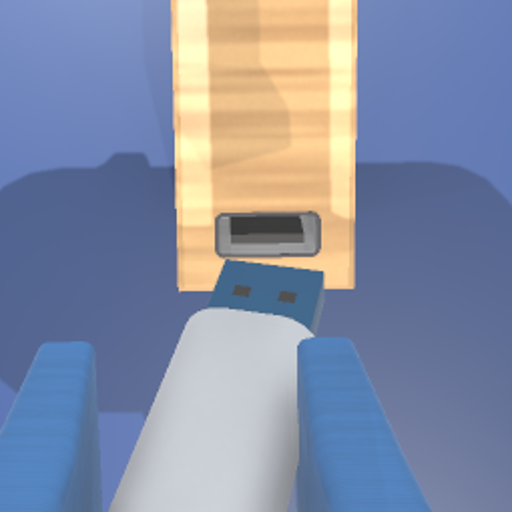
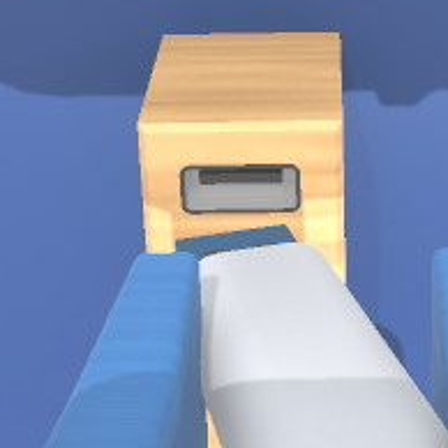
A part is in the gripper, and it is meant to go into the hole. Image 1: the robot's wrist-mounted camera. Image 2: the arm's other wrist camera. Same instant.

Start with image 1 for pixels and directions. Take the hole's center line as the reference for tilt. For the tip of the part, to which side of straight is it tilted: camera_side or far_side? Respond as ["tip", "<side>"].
["tip", "camera_side"]
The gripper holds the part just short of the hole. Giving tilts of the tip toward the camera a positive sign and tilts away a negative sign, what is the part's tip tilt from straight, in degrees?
+10.3°
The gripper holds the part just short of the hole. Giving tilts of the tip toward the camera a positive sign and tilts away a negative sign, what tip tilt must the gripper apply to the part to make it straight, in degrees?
-10.3°
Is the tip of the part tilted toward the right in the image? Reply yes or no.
yes
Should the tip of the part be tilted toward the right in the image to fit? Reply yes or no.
no
